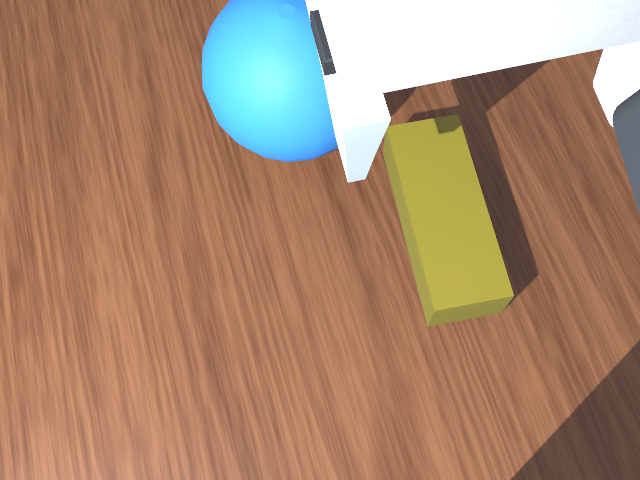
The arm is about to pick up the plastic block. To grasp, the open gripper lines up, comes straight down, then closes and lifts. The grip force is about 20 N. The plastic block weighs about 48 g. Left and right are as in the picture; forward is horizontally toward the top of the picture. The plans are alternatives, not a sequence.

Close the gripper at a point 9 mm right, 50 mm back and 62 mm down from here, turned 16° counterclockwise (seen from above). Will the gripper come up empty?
Yes.

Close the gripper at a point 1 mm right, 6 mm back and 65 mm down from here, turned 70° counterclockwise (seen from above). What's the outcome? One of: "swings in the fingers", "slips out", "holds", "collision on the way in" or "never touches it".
collision on the way in

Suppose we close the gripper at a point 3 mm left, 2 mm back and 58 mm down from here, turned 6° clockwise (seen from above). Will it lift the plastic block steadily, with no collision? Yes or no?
Yes

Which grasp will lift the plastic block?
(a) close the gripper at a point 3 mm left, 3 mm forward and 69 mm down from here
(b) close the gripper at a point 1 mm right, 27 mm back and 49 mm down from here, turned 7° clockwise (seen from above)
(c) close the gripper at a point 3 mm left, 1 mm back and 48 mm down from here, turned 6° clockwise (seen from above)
(a)

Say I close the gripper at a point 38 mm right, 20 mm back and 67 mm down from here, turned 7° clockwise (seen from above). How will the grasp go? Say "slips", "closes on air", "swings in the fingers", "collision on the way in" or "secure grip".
collision on the way in

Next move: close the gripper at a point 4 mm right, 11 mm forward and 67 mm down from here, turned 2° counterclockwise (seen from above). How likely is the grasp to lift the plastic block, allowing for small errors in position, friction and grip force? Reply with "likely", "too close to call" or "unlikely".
likely
